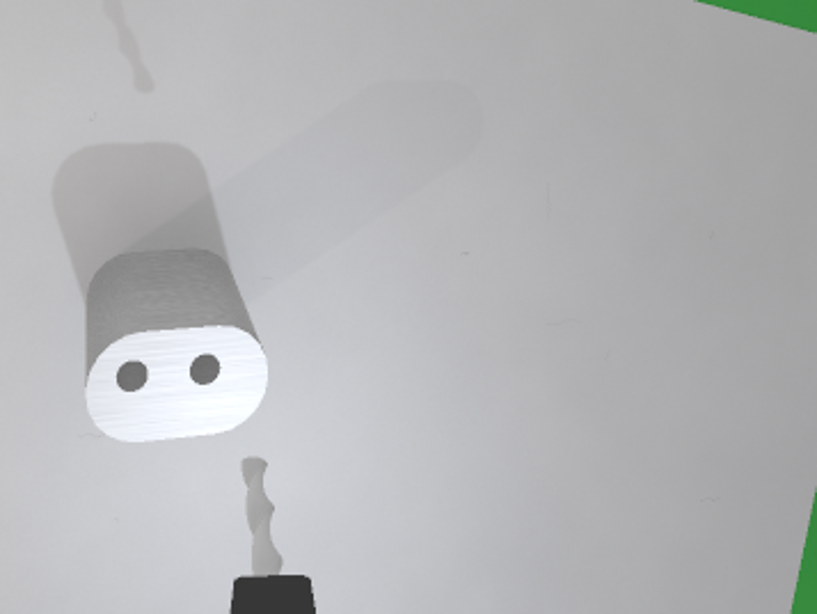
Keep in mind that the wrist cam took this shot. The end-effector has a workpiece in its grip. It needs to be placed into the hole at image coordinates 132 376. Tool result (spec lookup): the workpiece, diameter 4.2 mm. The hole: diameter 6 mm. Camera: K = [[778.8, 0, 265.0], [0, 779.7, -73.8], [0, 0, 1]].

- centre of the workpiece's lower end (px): [254, 463]
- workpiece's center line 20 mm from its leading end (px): [266, 554]
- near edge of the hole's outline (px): [129, 361]
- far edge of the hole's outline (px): [135, 391]
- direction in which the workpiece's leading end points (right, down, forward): [-0.09, 0.08, 0.99]
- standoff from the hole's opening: 2.79 cm
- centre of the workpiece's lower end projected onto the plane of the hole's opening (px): [224, 365]
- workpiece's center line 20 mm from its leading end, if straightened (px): [285, 565]
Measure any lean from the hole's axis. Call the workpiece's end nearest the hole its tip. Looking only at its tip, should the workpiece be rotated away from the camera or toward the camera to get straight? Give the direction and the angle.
Toward the camera, 6°
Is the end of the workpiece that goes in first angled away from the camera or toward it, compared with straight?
away
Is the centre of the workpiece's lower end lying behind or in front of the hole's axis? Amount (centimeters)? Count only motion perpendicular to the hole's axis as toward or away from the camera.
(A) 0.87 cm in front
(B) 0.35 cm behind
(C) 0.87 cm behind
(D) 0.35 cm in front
B
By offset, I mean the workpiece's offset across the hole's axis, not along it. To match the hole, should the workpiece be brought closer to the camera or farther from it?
Closer
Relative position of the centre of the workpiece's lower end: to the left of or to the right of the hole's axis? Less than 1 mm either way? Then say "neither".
right
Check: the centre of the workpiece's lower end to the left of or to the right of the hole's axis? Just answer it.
right
